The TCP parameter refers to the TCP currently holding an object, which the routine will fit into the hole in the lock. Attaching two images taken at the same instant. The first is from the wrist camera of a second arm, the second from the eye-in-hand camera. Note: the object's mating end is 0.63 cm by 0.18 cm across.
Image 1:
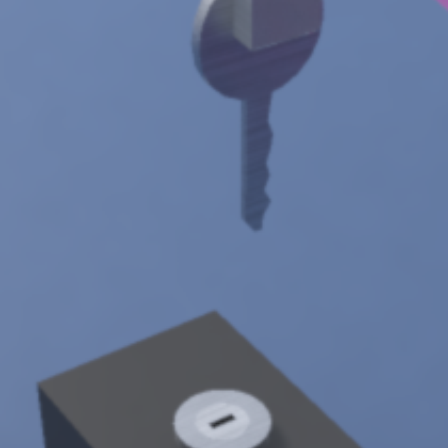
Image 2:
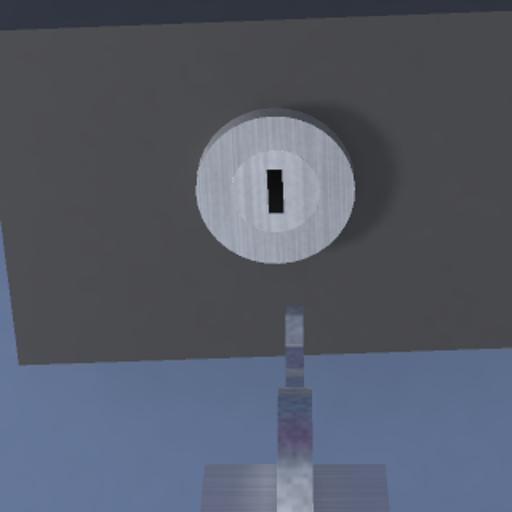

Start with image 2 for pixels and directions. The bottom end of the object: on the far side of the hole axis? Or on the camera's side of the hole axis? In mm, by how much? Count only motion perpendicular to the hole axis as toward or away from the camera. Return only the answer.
camera's side, 7.0 mm
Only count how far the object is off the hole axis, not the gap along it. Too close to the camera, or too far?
Too close.
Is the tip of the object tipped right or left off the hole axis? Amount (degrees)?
left, 0.1 degrees
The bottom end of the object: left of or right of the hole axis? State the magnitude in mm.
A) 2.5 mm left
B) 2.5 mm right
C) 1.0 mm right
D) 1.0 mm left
B
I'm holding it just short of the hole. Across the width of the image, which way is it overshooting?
To the right.
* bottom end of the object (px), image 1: (256, 228)
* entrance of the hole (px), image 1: (222, 421)
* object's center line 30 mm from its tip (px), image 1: (257, 97)
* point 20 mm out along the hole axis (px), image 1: (221, 353)
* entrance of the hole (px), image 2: (275, 191)
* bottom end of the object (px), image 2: (294, 314)
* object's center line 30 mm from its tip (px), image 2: (294, 458)
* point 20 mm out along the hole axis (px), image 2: (273, 251)
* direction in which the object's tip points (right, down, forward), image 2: [0.00, -0.44, 0.90]
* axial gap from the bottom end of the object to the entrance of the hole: 52.1 mm
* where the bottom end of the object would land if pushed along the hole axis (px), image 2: (294, 144)
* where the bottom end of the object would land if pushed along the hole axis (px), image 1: (254, 417)
